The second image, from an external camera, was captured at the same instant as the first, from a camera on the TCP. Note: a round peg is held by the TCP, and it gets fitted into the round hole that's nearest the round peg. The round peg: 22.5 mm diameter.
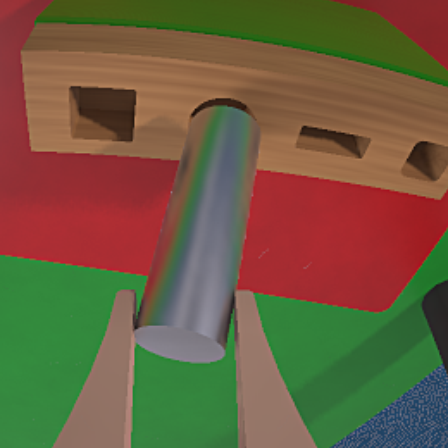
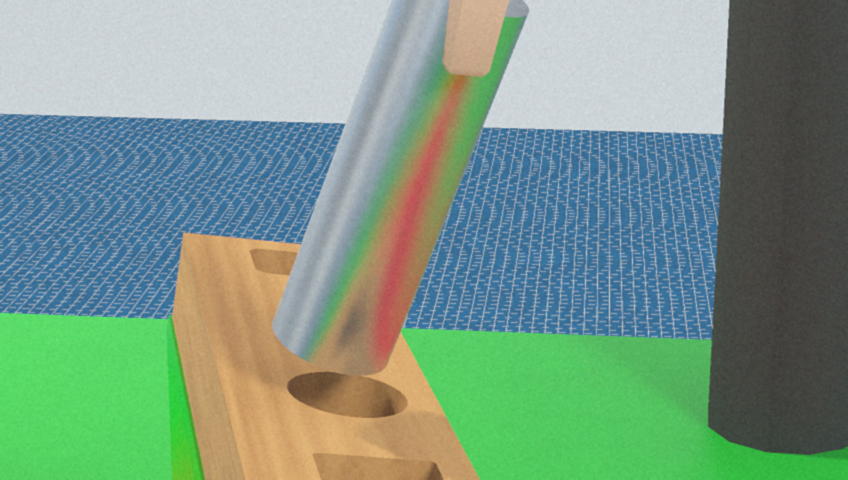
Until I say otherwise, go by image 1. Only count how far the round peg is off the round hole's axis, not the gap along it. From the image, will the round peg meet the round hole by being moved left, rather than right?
Yes

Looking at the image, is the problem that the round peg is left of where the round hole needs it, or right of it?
It's right of it.

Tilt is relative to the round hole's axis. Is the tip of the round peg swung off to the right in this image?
Yes.

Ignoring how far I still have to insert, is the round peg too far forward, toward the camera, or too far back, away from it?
It's too far forward.

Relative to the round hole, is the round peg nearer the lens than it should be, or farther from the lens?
Nearer

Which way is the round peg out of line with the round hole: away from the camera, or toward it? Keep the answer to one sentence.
It is out of line toward the camera.

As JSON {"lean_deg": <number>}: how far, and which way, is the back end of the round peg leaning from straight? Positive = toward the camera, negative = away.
{"lean_deg": -6}

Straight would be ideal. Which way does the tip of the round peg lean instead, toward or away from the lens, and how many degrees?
Toward the lens, 6°
